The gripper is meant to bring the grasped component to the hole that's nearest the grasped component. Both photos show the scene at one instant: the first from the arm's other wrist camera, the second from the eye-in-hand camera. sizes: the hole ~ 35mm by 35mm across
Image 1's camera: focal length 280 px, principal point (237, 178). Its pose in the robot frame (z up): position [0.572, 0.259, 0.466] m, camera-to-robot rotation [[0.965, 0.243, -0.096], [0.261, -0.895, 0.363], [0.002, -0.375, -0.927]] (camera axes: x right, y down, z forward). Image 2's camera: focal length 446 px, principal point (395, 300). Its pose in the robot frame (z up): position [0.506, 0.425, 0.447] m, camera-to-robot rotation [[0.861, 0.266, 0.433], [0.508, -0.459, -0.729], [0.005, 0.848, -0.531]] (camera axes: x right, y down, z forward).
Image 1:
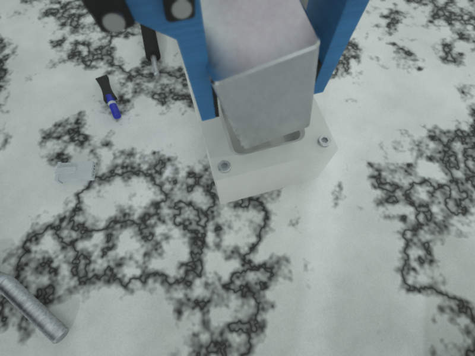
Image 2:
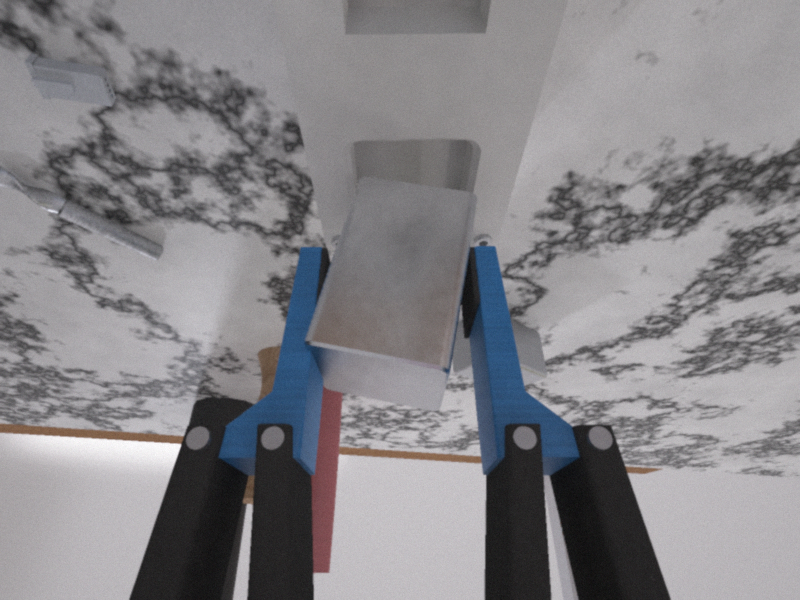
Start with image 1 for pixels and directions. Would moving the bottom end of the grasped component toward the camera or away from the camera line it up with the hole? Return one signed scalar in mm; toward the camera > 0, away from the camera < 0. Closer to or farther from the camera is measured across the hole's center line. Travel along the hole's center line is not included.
-2
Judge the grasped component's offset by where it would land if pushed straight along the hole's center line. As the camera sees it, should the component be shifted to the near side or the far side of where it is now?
the far side
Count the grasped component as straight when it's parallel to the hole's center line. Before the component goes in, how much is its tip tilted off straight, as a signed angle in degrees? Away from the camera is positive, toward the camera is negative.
+8°
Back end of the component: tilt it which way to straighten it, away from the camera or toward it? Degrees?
Away from the camera, 8°
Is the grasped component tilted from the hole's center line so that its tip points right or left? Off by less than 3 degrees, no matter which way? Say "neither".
right
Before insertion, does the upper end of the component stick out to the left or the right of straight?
left
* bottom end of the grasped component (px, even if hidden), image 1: (265, 108)
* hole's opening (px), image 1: (258, 115)
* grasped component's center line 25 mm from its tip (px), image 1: (259, 76)
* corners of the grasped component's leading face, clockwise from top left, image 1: (225, 93), (286, 70), (309, 125), (243, 148)
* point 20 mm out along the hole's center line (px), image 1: (262, 89)
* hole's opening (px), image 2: (410, 191)
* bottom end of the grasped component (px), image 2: (416, 221)
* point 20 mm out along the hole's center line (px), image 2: (412, 241)
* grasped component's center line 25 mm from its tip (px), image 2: (399, 291)
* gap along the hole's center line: 10 mm
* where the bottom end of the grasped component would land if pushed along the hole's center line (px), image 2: (415, 198)
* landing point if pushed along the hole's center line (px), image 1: (263, 119)
